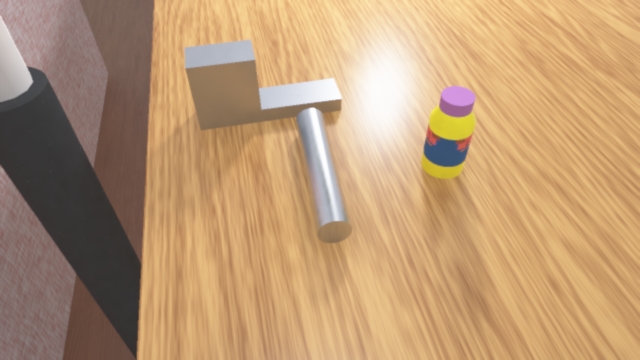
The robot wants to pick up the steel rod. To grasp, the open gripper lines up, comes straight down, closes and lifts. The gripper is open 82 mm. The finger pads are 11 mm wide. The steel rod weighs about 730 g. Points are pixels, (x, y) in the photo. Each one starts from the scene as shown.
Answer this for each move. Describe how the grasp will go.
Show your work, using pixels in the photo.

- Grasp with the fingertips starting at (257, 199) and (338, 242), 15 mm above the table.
Way in: clear.
The fingers overlap it by 13 mm from their tips.
They meet a corner or a slope.
That's too steep for friction to hold.
Answer: It slips out as the fingers close.

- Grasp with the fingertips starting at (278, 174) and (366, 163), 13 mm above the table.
Way in: clear.
The fingers overlap it by 16 mm from their tips.
Width at the pads: 27 mm
Once gripped, the pads press on it head-on.
Weight: about 730 g
Center of mass: (320, 169), 2 mm horizontally from the middle of where it's gripped
The pads can hold that.
Answer: It's held firmly, and lifts cleanly.
